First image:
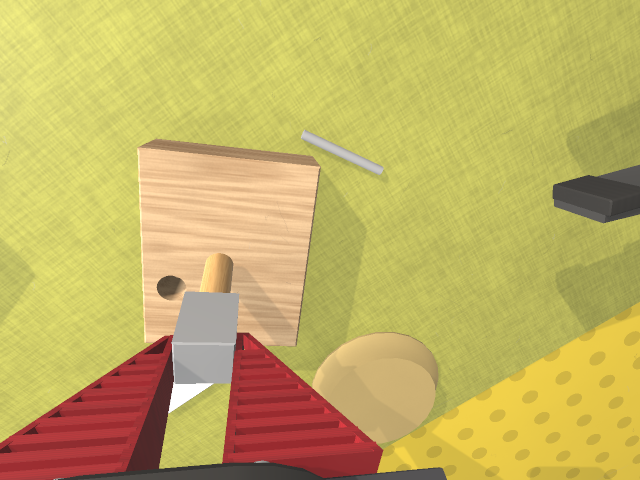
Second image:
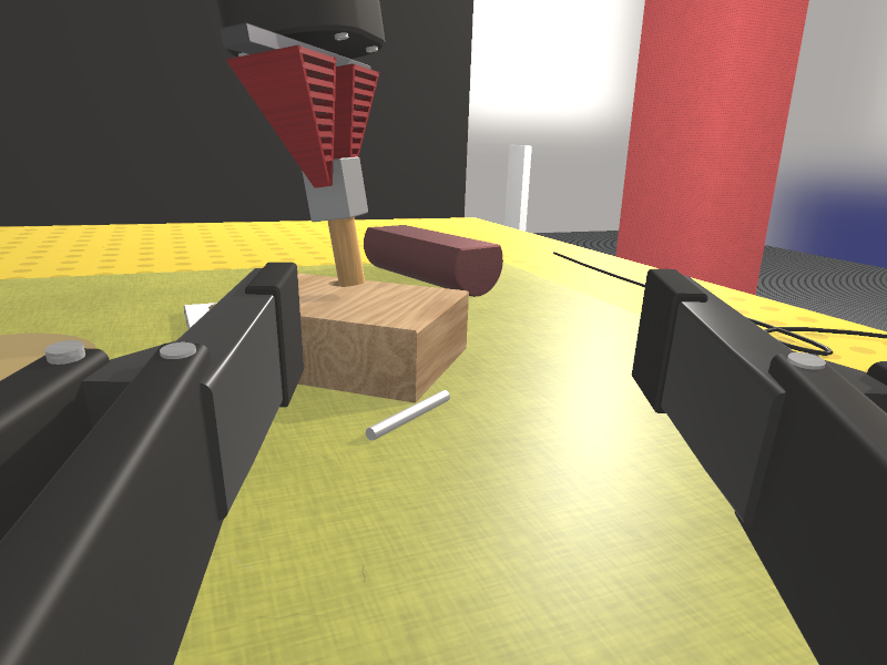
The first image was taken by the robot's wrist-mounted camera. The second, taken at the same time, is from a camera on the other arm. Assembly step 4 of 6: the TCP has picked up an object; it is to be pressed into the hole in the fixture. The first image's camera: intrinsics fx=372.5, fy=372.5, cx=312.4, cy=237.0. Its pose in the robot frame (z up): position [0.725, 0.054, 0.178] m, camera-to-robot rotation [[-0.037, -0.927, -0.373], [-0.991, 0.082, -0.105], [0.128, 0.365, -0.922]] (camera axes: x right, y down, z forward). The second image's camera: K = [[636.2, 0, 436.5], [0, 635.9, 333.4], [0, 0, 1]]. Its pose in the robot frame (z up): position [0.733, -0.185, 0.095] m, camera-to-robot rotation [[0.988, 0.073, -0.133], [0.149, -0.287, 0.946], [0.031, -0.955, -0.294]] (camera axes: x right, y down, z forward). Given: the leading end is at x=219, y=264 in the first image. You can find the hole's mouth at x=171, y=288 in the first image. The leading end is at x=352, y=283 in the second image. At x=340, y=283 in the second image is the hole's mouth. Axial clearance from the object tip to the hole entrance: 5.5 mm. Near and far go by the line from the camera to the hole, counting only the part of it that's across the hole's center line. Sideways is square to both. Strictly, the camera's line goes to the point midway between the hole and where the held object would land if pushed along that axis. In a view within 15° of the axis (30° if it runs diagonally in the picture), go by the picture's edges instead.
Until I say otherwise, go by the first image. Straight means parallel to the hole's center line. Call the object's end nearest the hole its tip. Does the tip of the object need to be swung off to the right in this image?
Yes.
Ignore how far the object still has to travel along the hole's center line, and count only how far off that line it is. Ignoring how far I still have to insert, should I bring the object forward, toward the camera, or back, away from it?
I should bring it back.
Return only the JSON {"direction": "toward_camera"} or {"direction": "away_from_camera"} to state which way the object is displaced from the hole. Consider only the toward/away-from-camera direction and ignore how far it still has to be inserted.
{"direction": "toward_camera"}
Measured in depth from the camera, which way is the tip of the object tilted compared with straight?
Toward the camera
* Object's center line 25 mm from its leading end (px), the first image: x=213, y=304
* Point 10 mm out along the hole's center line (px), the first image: x=166, y=300
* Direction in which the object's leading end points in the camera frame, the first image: [-0.12, -0.52, 0.85]
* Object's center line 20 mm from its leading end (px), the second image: x=344, y=237
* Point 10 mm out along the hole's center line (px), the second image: x=340, y=262
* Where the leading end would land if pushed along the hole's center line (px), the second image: x=352, y=296
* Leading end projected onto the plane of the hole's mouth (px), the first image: x=220, y=258
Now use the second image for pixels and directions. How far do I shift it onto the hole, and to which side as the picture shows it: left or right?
5.0 mm to the left
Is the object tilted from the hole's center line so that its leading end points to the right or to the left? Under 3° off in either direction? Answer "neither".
Right
